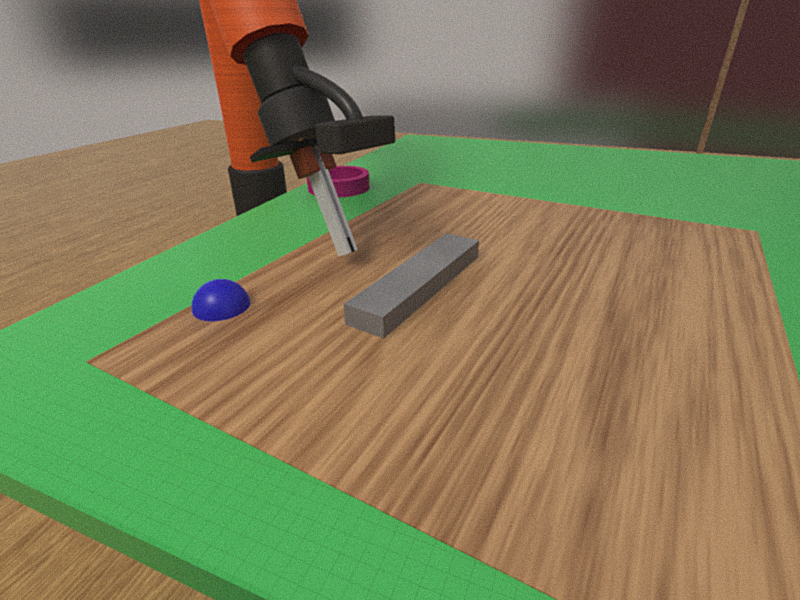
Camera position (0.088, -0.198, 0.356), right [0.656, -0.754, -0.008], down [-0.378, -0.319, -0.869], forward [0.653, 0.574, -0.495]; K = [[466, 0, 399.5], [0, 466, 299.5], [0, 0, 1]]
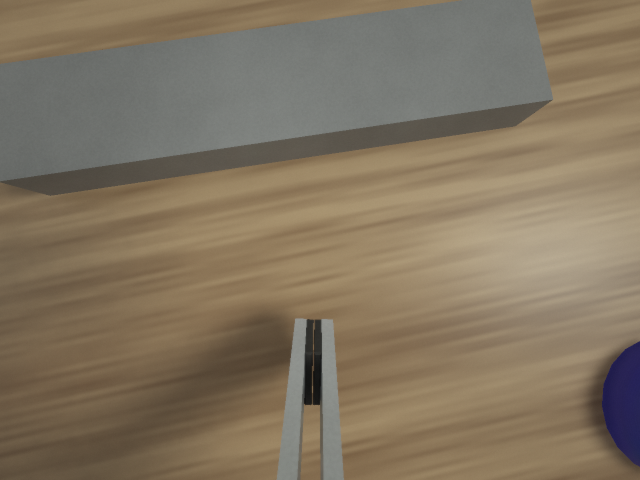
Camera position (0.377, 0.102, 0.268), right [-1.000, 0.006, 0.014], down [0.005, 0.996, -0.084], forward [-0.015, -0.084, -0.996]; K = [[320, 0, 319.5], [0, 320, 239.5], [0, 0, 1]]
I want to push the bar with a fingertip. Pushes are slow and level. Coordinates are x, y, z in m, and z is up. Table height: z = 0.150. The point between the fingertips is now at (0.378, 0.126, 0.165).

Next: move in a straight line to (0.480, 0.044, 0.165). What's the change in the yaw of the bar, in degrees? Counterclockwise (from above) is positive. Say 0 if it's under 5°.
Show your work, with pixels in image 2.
The push goes from (313, 343) to (4, 93).
In image 2, it goes mostly left.
The center of mass is at (277, 98). Projected to the push's height, it's at (275, 90).
The push's line passes below the center of mass.
Pushing left, below the center of mass, turns it clockwise.
Answer: -18
